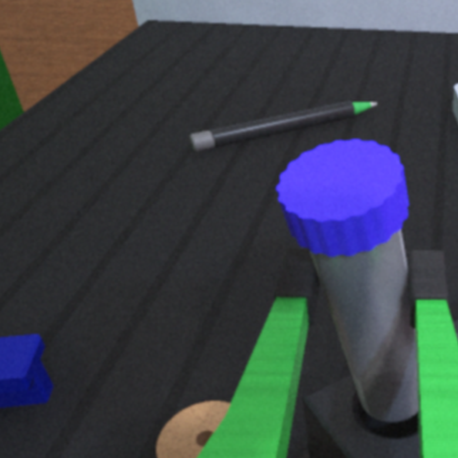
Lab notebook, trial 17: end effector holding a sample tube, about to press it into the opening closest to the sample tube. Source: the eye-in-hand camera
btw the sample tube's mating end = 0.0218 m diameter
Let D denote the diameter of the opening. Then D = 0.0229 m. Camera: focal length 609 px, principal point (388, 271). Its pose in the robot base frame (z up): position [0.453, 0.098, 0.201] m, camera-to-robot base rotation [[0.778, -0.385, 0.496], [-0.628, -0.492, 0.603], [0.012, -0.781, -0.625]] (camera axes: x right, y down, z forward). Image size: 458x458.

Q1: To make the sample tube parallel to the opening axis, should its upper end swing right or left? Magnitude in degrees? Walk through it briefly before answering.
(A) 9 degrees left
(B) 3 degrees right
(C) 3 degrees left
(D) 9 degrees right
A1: Tip at (394, 392)
50 mm back along its center line: (367, 288)
If it were straight, that would be at (397, 267)
The difference has a component of 28.8 px left
At about 3.85 px/mm, that's 28.8 / 3.85 = 7.5 mm
Its upper end leans asin(7.5 / 50) = 9° that way, so its tip points right
Answer: D
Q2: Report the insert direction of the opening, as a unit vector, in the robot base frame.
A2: [0.00, 0.00, -1.00]
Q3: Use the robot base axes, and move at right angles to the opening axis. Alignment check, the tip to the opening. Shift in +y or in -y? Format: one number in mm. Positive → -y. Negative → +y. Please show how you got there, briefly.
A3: Move right ≈ 0.0 mm, along [0.76, -0.65, 0.00]
Move away from the camera ≈ -1.6 mm, along [0.65, 0.76, 0.00]
y: 0.0 × -0.65 + -1.6 × 0.76 = -1.2 mm
Answer: +1.2
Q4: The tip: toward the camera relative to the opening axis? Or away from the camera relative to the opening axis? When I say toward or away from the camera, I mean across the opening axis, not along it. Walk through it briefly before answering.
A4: Tip at (394, 392), opening at (394, 404)
Gap along the axis ≈ 3.9 mm
Pushed straight in, it lands at (394, 400)
Its miss has a component of 3.9 px away from the camera
Scale that way ≈ 2.49 px/mm
Offset = 3.9 / 2.49 = 1.6 mm
Answer: Away
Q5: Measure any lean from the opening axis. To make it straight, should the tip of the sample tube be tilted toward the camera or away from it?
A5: The tip should be tilted 9° toward the camera.
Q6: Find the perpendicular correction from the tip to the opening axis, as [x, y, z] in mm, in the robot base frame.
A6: [-1.0, -1.2, 0.0]
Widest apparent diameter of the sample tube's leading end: 62 px
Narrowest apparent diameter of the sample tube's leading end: 53 px
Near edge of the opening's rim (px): (393, 434)
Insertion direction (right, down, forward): [-0.01, 0.78, 0.62]
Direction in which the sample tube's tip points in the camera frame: [0.14, 0.67, 0.73]
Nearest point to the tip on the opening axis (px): (394, 396)
